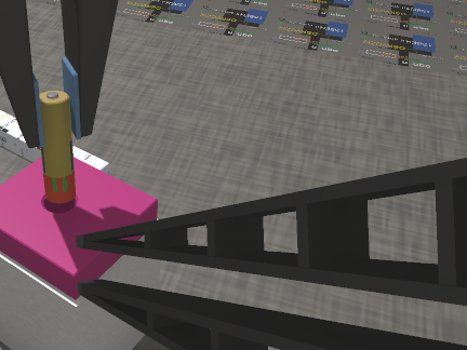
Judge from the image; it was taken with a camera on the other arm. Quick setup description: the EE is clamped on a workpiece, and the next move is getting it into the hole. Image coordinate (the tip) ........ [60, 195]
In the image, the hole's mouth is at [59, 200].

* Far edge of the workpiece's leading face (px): [60, 187]
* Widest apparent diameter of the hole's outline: 32 px
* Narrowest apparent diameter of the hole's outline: 21 px
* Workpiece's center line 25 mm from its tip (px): [56, 148]
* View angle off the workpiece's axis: 58°
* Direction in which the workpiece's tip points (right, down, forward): [0.01, 0.85, 0.53]
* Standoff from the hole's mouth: 8.8 mm
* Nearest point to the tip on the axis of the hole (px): [58, 187]
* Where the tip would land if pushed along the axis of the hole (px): [61, 209]
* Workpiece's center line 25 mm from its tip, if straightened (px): [57, 153]

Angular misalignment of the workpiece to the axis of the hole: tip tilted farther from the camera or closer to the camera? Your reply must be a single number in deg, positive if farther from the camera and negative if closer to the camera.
-9

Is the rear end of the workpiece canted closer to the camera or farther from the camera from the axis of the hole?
Farther

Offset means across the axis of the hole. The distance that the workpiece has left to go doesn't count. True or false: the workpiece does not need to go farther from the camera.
False
